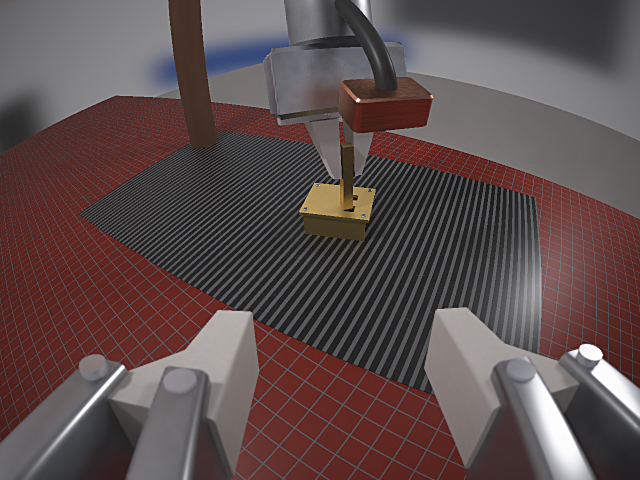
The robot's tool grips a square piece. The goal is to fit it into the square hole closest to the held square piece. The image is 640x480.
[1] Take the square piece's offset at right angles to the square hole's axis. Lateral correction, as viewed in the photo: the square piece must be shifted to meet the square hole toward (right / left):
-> Right

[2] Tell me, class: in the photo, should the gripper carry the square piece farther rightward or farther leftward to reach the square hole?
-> It should carry it farther rightward.

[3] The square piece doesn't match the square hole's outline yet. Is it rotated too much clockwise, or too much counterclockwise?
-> It's rotated too much counterclockwise.
